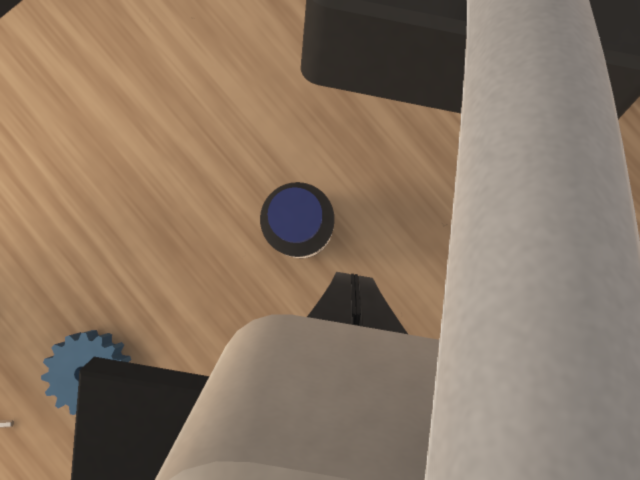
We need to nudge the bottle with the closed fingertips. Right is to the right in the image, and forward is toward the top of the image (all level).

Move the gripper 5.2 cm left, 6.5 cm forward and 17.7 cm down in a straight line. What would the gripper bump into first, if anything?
The bottle
